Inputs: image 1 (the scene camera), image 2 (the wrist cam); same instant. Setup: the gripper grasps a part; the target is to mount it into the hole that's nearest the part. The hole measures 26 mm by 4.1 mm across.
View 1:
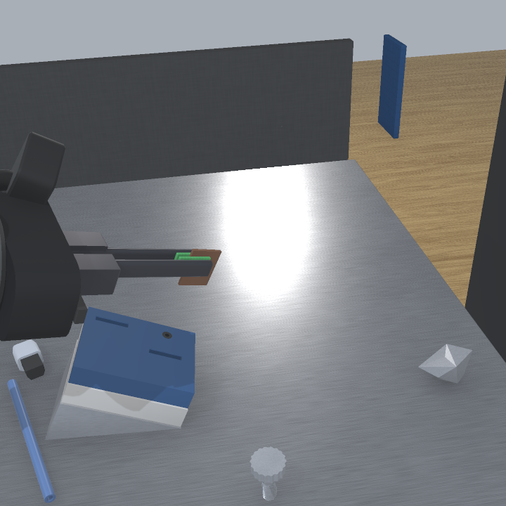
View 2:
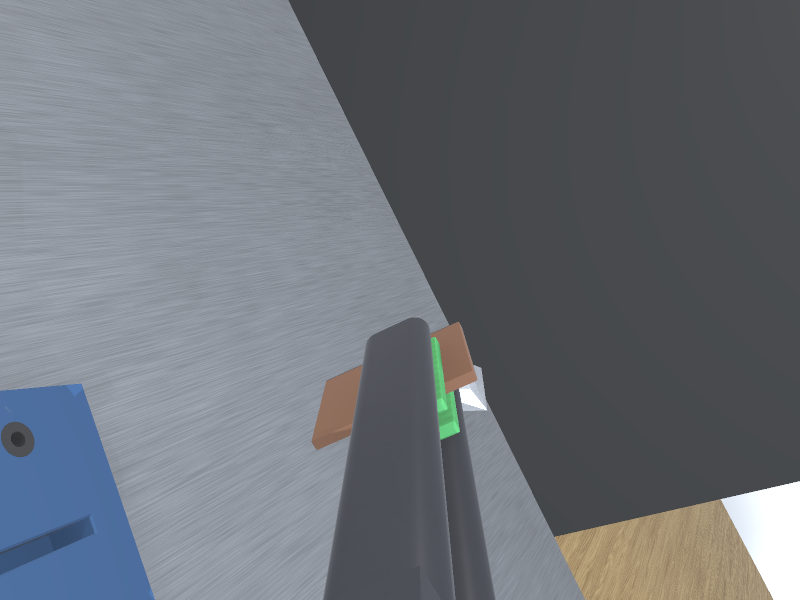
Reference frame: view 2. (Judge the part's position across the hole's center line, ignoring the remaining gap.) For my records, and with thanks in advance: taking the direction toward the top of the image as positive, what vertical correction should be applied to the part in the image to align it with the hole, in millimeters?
-1.7 mm
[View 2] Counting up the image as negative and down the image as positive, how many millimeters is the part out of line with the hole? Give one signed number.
-1.7 mm
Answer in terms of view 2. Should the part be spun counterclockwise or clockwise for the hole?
Clockwise
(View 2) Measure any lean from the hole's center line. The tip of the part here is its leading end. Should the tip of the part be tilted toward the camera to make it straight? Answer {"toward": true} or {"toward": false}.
{"toward": false}
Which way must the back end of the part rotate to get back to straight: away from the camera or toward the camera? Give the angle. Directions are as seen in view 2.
Toward the camera, 2°
